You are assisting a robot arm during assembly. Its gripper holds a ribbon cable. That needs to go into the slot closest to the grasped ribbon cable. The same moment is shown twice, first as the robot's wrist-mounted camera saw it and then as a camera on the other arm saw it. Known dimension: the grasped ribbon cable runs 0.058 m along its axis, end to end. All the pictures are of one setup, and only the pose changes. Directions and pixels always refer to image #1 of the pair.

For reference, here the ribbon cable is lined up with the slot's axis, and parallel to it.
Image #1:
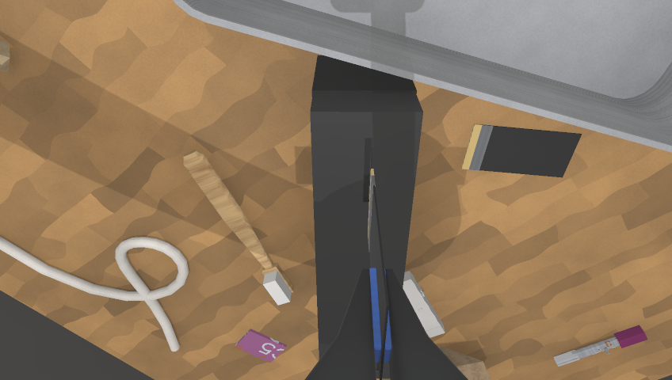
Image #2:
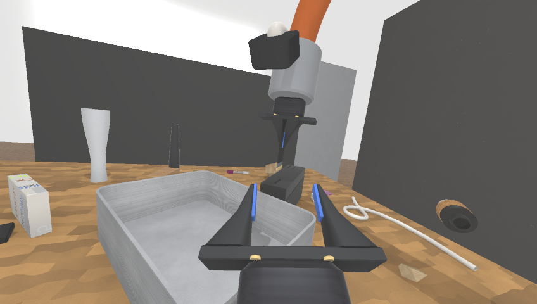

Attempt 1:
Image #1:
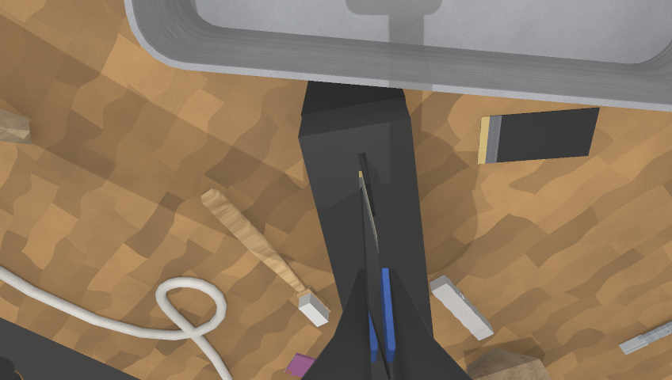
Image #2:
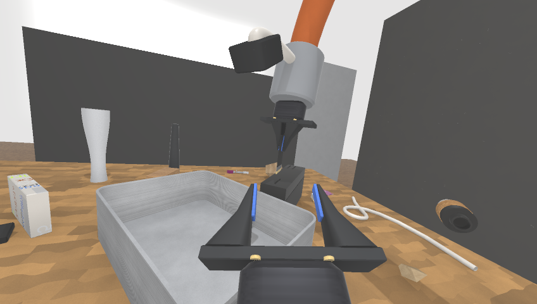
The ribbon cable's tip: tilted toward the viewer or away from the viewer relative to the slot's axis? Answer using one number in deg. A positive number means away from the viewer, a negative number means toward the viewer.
0
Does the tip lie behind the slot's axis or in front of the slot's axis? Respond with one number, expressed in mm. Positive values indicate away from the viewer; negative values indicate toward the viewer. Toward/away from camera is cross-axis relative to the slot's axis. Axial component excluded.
-2
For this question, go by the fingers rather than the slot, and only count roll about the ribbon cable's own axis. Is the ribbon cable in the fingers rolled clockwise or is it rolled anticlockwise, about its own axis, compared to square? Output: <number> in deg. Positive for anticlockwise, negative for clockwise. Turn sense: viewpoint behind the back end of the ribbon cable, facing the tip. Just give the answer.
14
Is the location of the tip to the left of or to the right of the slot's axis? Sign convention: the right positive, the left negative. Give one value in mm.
0
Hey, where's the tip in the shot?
[368, 204]

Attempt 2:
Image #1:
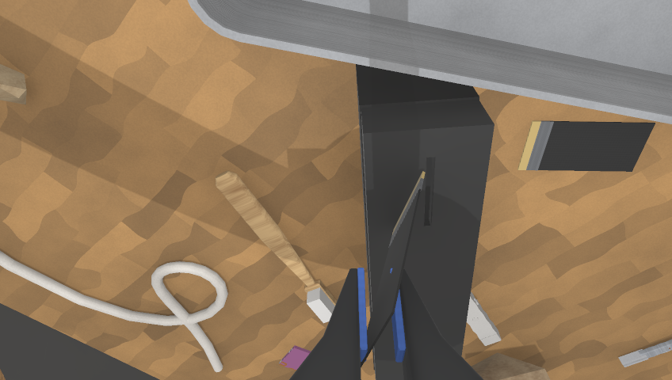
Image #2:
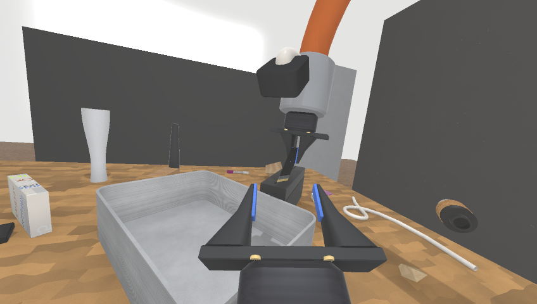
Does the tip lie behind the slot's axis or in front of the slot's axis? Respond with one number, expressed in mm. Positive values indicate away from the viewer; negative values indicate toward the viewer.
1
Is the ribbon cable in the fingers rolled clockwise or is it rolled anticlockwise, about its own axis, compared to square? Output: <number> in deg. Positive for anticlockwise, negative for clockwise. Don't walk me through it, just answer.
-16
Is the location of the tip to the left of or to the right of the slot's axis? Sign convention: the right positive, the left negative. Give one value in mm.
-7
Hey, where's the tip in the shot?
[408, 202]

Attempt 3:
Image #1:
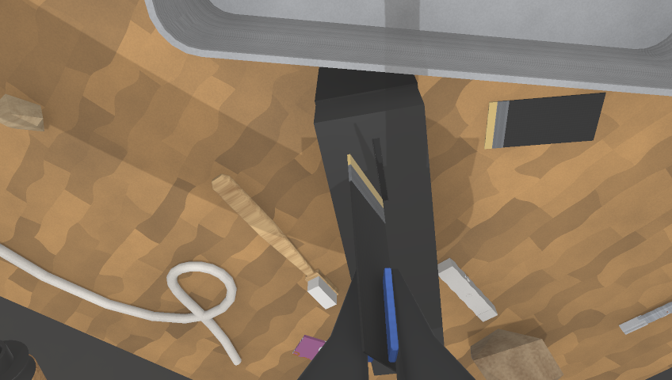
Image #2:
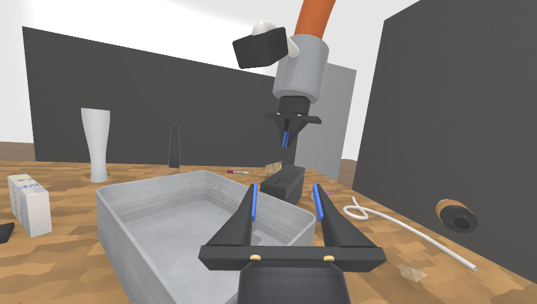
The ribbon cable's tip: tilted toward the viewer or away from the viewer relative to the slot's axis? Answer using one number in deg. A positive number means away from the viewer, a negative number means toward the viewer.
-20
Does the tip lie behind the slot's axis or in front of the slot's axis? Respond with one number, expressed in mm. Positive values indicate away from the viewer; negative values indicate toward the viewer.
-13
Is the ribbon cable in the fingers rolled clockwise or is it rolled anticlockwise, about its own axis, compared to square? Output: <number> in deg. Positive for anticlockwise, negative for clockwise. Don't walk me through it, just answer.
26
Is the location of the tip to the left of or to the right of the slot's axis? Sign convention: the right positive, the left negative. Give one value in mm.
-5
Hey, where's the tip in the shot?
[366, 178]

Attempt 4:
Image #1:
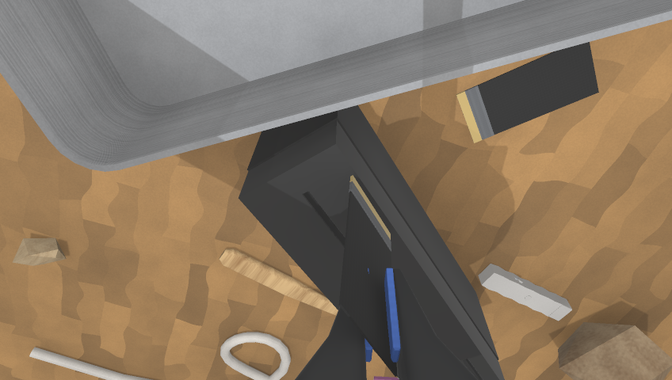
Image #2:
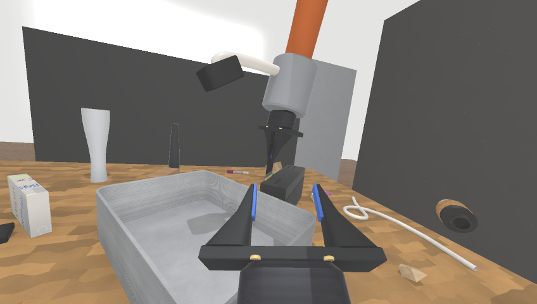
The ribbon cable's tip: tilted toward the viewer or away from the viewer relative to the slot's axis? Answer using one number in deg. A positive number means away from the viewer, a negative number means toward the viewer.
2
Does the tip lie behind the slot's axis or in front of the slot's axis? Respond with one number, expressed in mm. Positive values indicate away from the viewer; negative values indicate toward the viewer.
-7
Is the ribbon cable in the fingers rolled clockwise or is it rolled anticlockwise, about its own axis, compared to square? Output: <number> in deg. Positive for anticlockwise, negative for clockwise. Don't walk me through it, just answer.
31
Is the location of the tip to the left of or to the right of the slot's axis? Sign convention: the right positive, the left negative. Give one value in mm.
15
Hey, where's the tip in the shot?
[371, 205]
